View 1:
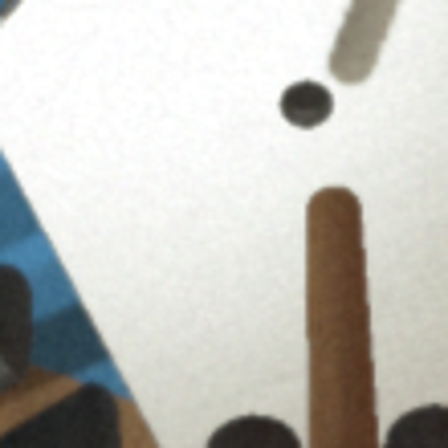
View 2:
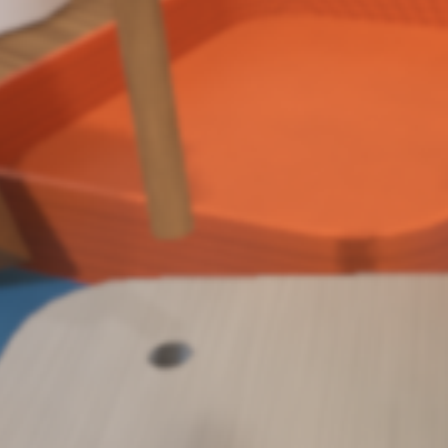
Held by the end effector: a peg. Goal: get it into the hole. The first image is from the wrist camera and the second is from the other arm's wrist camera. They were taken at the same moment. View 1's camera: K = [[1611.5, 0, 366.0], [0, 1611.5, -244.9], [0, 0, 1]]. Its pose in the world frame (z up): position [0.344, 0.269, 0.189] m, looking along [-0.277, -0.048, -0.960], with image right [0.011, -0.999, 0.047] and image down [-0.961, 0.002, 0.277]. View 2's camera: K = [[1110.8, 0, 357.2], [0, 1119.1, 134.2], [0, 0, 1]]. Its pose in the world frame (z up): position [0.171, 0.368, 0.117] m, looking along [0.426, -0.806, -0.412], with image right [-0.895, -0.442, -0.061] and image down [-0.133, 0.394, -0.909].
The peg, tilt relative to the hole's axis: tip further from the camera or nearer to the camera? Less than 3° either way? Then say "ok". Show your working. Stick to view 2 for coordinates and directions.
Tip at (173, 228)
30 mm back along its center line: (138, 13)
If it were straight, that would be at (141, 12)
The difference has a component of 0.3 px further from the camera
At about 2.44 px/mm, that's 0.3 / 2.44 = 0.1 mm
Its tail end leans asin(0.1 / 30) = 0° that way
=> ok
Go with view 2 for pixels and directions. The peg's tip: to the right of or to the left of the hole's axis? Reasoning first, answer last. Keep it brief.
Tip at (173, 228), hole at (170, 354)
Gap along the axis ≈ 18.9 mm
Pushed straight in, it lands at (190, 347)
Its miss has a component of 21.2 px to the right
Scale that way ≈ 7.27 px/mm
Offset = 21.2 / 7.27 = 2.9 mm
=> right
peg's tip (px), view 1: (333, 209)
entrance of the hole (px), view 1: (306, 104)
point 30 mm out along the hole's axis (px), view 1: (309, 259)
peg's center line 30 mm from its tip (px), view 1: (342, 404)
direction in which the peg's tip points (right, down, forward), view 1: [-0.04, -0.27, 0.96]
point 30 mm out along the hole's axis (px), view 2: (139, 159)
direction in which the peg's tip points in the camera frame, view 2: [0.07, 0.91, 0.41]
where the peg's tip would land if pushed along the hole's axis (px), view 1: (329, 117)
